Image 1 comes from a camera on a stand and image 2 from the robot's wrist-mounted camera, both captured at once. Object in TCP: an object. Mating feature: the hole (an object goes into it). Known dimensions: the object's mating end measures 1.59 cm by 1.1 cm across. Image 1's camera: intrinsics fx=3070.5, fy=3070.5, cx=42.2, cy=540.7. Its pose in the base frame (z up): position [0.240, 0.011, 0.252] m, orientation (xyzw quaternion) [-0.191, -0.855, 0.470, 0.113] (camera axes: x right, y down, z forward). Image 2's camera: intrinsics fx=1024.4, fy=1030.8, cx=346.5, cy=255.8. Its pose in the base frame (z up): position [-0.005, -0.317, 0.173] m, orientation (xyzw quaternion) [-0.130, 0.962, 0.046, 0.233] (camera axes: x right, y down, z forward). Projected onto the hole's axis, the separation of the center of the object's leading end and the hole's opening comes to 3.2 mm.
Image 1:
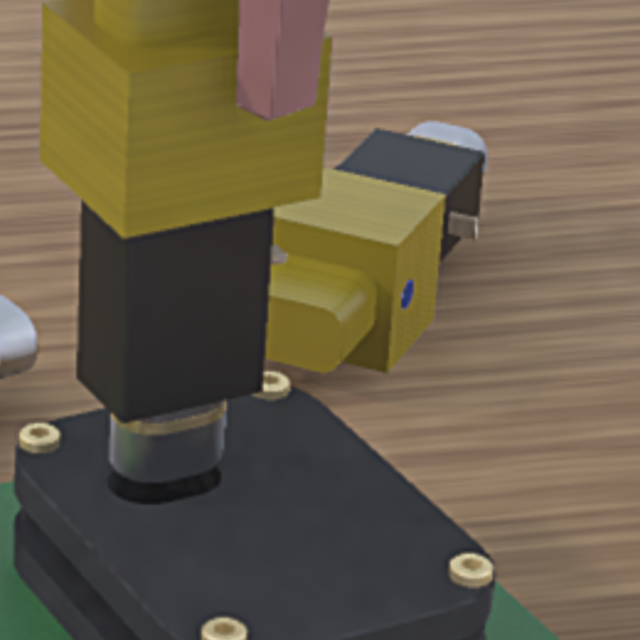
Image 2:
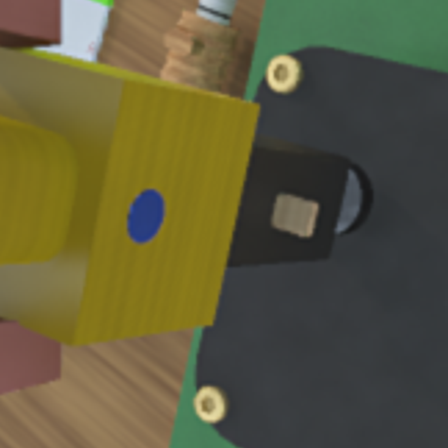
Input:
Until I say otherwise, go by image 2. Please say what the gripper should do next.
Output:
It's lined up and straight, so push it straight in.
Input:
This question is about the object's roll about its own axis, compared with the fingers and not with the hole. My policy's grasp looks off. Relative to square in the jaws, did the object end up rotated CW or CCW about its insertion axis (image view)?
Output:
CW
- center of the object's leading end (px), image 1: (166, 459)
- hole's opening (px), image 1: (164, 479)
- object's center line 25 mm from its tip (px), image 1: (173, 295)
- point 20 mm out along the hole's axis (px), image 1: (169, 349)
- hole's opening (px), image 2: (325, 193)
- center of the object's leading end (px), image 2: (316, 192)
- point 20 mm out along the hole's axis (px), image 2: (254, 189)
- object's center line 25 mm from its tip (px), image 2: (220, 188)
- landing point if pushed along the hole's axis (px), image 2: (326, 193)
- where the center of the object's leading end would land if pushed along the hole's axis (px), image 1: (165, 479)
